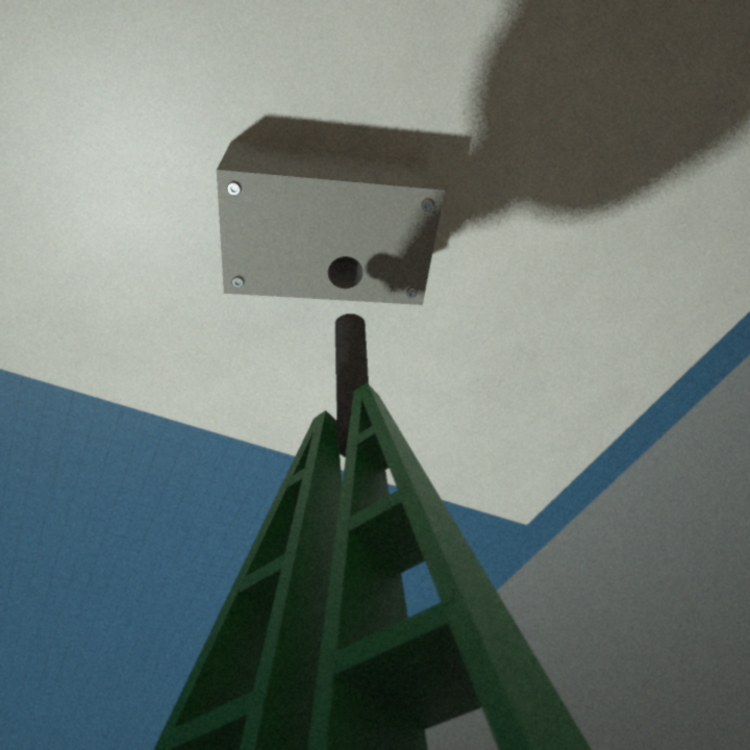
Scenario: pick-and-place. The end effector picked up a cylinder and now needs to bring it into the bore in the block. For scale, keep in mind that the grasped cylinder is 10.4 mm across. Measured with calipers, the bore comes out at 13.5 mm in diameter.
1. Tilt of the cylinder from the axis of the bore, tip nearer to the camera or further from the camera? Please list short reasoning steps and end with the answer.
If it were straight, the cylinder would be seen about 31° from end-on
It's seen about 51° from end-on
Its back end leans 51 - 31 = 20° further from the camera, so its tip points nearer to the camera
=> nearer
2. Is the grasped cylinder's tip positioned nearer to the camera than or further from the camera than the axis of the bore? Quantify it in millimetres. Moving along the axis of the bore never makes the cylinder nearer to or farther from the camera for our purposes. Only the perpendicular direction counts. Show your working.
Tip at (349, 320), bore at (345, 272)
Gap along the axis ≈ 28.9 mm
Pushed straight in, it lands at (346, 281)
Its miss has a component of 8.8 px further from the camera
Scale that way ≈ 2.39 px/mm
Offset = 8.8 / 2.39 = 3.7 mm
=> 3.7 mm further
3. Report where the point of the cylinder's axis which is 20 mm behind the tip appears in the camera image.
(351, 370)
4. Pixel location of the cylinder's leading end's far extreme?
(350, 328)
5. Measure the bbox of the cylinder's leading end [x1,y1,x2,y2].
[338, 313, 361, 328]
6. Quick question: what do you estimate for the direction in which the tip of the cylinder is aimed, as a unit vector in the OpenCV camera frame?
[-0.06, -0.84, 0.54]
